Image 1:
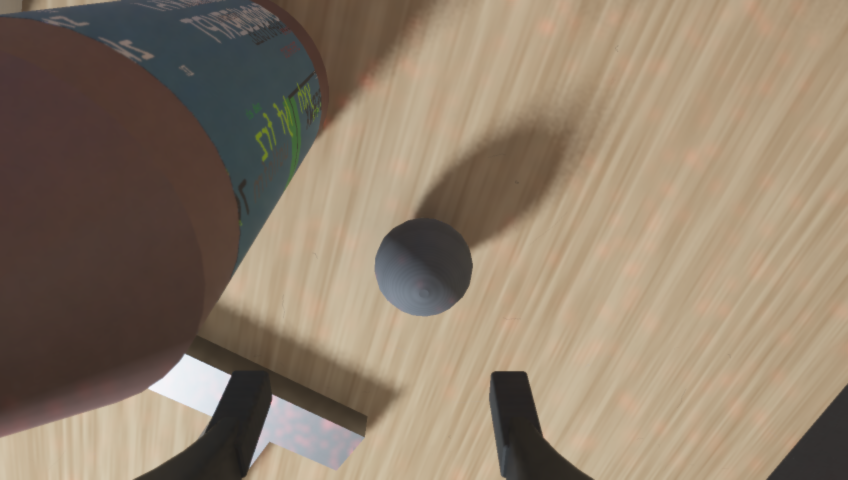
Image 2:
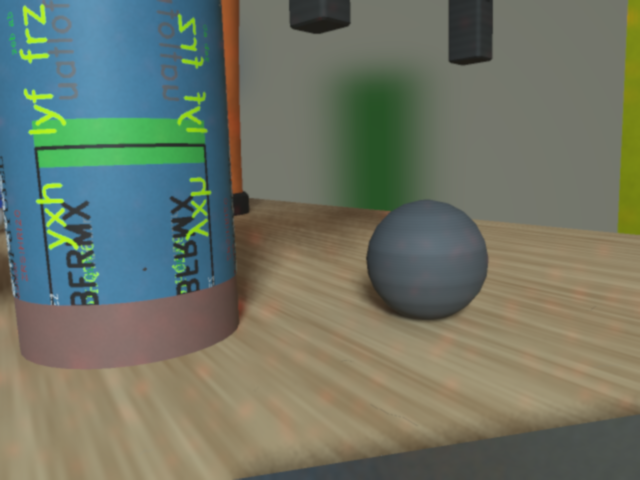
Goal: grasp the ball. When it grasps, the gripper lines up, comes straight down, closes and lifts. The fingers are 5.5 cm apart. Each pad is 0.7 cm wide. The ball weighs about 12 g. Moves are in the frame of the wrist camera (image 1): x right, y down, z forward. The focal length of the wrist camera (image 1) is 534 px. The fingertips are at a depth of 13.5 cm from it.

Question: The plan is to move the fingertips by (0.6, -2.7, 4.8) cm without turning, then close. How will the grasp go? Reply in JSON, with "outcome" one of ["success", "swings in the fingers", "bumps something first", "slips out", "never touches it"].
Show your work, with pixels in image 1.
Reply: Open fingertips: (328, 269) and (489, 269)
Their height above the table: 1.8 cm
Way in: clear.
The fingers overlap it by 1.5 cm from their tips.
Width at the pads: 3.3 cm
Once gripped, the pads press on it about 10° from head-on.
Weight: about 12 g
Center of mass: (423, 266), 0.1 cm horizontally from the middle of where it's gripped
The pads can hold that.
Answer: {"outcome": "success"}
